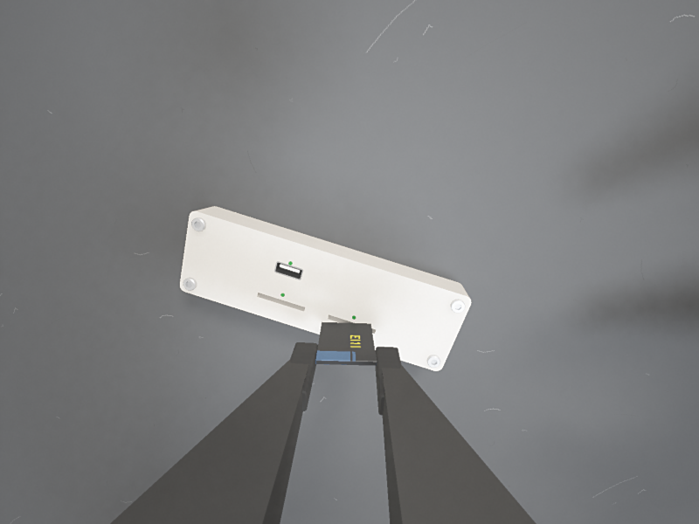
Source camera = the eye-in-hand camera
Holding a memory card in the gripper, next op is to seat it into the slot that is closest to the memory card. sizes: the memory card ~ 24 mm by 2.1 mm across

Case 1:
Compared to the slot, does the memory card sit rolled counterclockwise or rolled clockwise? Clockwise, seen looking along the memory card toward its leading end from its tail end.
Counterclockwise
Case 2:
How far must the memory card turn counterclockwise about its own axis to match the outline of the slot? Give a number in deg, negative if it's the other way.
-14
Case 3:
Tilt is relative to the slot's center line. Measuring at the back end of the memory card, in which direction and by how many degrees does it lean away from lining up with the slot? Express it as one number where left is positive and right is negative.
-7°
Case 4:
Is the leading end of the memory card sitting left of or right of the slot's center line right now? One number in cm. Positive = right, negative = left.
-0.26
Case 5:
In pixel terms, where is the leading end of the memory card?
(346, 324)
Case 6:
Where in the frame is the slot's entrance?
(351, 324)
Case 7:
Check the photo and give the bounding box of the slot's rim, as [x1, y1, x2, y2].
[327, 314, 376, 333]
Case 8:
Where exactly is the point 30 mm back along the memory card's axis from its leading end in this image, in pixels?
(346, 360)
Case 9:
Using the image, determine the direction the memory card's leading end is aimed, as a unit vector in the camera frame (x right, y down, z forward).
[-0.02, -0.31, 0.95]
